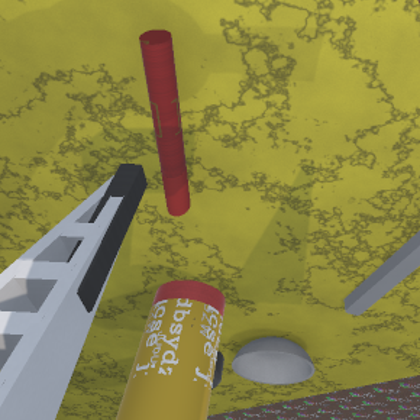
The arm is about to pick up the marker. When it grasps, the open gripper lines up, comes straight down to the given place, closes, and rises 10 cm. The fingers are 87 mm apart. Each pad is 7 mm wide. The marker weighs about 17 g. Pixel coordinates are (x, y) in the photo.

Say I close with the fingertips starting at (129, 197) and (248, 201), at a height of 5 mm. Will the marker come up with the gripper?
Yes.
